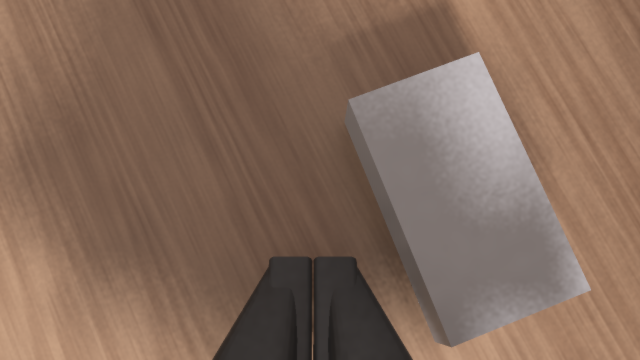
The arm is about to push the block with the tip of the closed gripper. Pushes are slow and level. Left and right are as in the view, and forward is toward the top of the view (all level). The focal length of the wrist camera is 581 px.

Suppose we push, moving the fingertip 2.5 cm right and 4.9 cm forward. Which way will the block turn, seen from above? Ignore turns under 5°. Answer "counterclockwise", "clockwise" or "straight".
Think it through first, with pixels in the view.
The push goes from (312, 280) to (428, 52).
In the view, it goes mostly up.
The center of mass is at (456, 198).
The push's line passes left of the center of mass.
Pushing up, left of the center of mass, turns it clockwise.
Answer: clockwise

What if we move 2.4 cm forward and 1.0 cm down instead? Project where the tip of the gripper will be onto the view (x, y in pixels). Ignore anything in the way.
(313, 174)

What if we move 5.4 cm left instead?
(43, 279)

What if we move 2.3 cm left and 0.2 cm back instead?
(200, 290)
